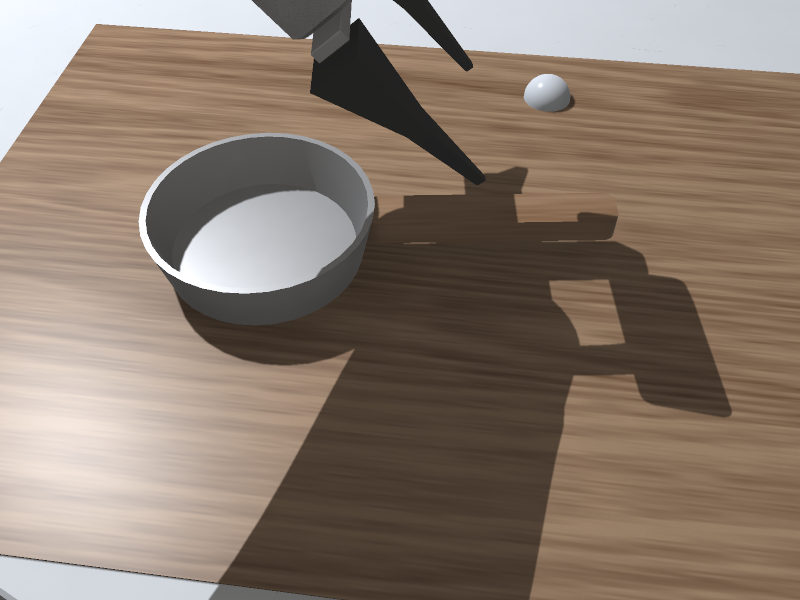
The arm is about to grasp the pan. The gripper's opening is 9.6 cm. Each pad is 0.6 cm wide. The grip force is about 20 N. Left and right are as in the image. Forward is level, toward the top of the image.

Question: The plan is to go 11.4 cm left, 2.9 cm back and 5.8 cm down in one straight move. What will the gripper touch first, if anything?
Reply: The pan
